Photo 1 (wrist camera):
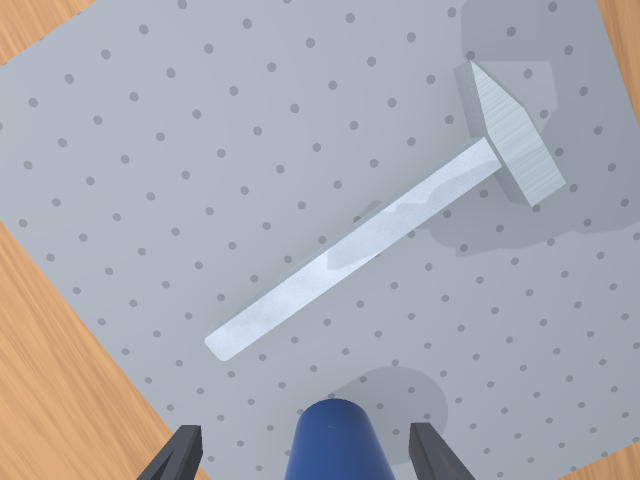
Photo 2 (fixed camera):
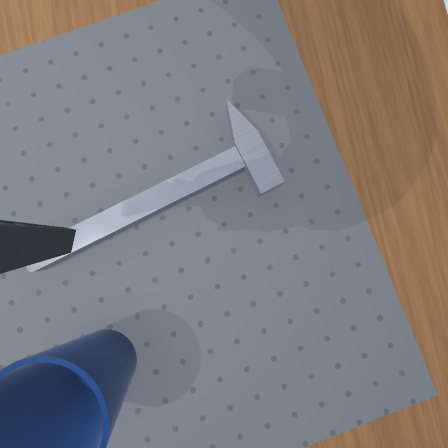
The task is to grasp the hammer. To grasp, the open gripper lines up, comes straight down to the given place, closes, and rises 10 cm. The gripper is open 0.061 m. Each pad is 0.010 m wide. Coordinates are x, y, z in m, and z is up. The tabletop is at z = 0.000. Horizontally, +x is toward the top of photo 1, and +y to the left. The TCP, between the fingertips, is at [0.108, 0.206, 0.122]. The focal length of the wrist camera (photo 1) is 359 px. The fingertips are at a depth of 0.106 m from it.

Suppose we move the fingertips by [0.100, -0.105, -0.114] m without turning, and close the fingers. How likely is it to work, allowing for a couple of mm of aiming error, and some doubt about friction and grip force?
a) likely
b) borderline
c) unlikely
a
